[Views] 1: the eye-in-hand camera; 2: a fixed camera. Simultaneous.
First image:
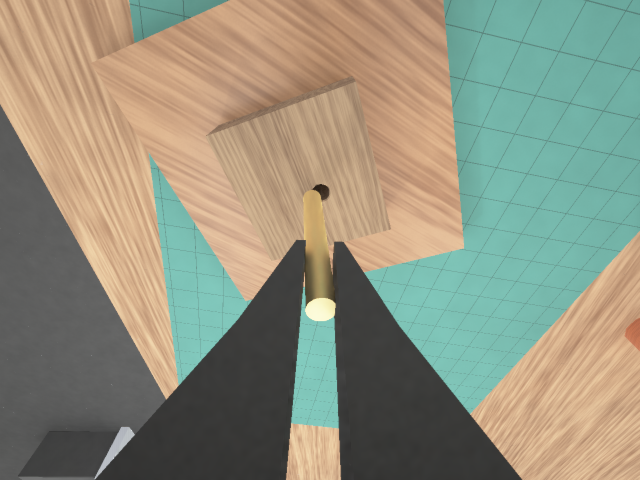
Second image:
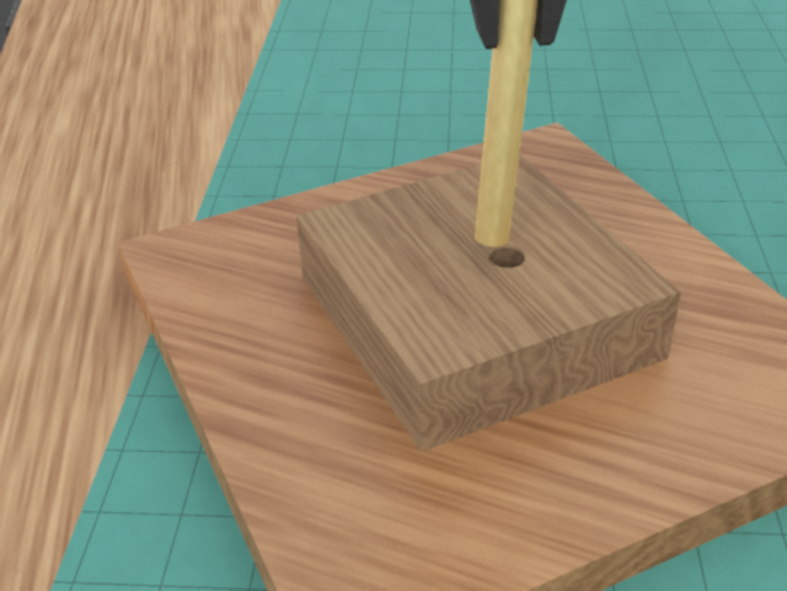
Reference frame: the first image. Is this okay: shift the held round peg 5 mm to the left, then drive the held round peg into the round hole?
No. That move goes the wrong way. Swing the held round peg's rear end 3.8° to the left and 2.6° away from the viewer, pivoting on its tip. Move the held round peg 5 mm to the right. Then push it straight in.
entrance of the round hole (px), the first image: [320, 192]
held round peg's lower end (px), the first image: [312, 198]
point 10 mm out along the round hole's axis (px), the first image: [320, 201]
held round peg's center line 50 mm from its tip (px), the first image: [316, 248]
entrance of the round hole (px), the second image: [507, 256]
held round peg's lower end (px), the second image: [491, 237]
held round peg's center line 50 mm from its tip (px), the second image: [510, 67]
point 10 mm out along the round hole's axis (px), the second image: [508, 226]
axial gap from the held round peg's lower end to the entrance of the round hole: 7 mm
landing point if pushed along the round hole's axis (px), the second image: [491, 257]
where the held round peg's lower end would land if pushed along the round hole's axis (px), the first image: [312, 192]
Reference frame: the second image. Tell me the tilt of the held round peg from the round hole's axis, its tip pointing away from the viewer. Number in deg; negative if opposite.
-3.3
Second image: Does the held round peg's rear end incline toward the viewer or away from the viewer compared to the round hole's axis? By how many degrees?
away, 3.3°
